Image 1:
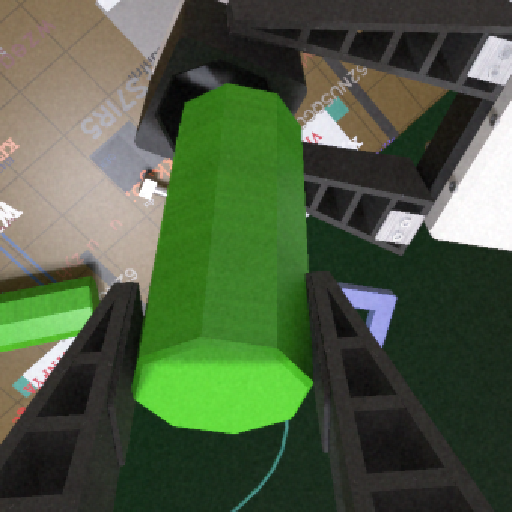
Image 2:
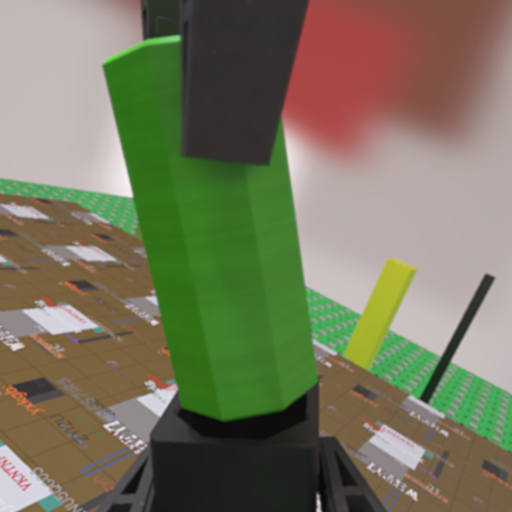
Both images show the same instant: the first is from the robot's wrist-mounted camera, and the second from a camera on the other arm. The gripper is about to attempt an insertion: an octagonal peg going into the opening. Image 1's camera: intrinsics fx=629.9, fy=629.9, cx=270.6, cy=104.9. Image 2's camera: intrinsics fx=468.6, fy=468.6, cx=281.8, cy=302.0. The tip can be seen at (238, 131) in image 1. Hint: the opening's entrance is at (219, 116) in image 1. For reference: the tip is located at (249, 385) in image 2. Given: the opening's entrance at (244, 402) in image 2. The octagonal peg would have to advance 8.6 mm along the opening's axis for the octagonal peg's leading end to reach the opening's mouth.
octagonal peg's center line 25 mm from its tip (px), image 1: (234, 187)
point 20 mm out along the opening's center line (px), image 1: (217, 150)
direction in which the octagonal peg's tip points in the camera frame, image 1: [0.01, -0.62, 0.78]
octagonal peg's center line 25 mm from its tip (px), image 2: (234, 303)
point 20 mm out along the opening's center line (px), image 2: (243, 340)
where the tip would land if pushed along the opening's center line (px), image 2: (250, 412)
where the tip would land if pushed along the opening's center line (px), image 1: (238, 117)

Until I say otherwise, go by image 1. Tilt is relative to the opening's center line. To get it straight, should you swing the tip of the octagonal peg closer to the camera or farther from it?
farther

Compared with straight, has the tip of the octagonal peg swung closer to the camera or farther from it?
closer
